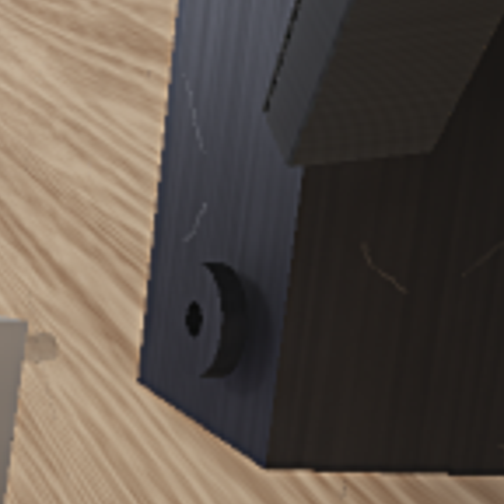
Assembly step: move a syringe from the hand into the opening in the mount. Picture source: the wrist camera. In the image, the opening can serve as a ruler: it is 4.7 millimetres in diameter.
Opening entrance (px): [194, 319]
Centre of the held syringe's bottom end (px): [52, 346]
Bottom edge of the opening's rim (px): [193, 337]
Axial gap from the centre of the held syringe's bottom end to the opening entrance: 27.4 mm
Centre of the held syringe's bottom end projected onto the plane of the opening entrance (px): [294, 354]
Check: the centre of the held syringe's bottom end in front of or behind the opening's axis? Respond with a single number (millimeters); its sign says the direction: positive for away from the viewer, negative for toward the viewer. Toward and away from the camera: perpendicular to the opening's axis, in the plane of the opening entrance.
-24.4
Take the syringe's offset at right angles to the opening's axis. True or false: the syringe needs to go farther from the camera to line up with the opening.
True
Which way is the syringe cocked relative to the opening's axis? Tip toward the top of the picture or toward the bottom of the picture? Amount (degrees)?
Can't tell exactly from this view: probably between 15° up and 15° down. A closer look or another angle would help.
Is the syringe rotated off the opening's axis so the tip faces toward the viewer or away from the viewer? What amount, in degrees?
Hard to tell from this view: somewhere between 11° toward and 19° away. A closer look or another angle would help.
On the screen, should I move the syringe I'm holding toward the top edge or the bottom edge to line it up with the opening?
top
